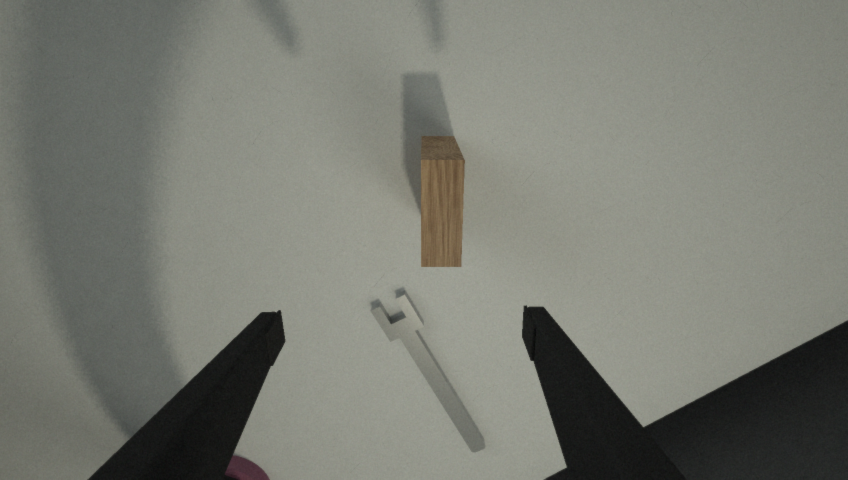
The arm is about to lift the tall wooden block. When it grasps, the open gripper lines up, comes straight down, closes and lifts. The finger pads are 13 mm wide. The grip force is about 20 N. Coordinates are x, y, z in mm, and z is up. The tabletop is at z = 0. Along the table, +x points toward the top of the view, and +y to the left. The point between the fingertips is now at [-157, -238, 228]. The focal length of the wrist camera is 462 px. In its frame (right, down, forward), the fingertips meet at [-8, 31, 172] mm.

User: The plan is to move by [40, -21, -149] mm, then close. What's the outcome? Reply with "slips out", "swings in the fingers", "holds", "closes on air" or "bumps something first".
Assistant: holds
